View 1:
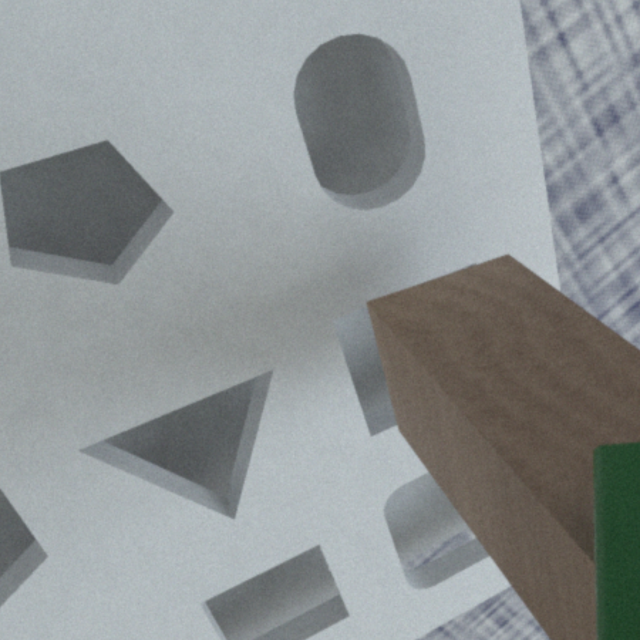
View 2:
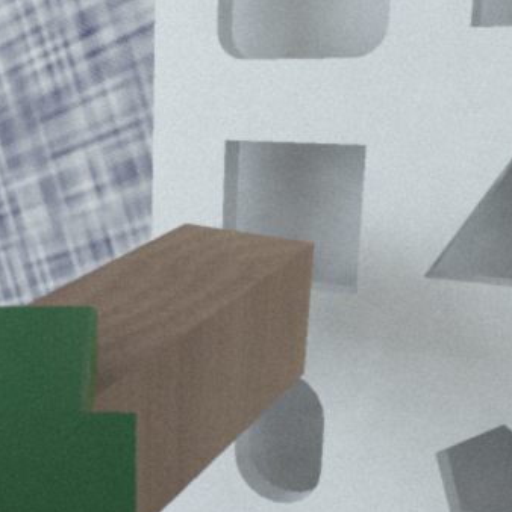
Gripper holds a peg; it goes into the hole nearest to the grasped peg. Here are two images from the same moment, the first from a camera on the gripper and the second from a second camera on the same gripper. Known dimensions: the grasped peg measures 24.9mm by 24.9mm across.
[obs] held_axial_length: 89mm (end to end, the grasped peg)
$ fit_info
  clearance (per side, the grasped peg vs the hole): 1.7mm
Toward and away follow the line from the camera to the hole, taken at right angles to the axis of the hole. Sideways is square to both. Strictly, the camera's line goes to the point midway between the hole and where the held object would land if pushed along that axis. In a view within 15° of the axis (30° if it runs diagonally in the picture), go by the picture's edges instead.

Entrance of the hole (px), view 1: (422, 351)
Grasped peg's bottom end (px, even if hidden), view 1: (450, 340)
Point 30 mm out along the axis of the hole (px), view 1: (493, 440)
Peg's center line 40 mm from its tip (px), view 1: (566, 458)
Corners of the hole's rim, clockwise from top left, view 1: (332, 320), (476, 262), (499, 377), (370, 437)
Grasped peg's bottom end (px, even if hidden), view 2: (246, 295)
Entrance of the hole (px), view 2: (289, 215)
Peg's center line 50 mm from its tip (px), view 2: (103, 397)
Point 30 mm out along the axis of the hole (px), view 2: (221, 237)
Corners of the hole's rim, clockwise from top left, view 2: (225, 139), (366, 144), (356, 294), (220, 278)
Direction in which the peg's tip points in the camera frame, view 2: [0.57, -0.31, 0.76]
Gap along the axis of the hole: 16.9 mm
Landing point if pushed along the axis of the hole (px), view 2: (282, 279)
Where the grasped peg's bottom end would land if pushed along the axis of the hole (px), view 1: (411, 295)
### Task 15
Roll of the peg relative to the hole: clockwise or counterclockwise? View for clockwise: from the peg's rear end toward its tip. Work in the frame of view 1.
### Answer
Clockwise
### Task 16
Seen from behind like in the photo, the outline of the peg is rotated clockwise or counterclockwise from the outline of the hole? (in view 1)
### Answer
clockwise
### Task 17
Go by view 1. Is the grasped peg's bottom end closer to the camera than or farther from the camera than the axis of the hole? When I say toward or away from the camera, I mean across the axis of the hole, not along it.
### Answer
Closer
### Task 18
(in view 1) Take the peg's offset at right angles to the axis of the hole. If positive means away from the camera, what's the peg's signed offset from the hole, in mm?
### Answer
-11.8 mm
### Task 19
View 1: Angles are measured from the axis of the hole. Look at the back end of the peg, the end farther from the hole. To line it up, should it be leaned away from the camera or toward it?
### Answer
Away
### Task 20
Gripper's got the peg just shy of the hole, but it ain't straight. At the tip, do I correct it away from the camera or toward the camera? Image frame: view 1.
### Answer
Toward
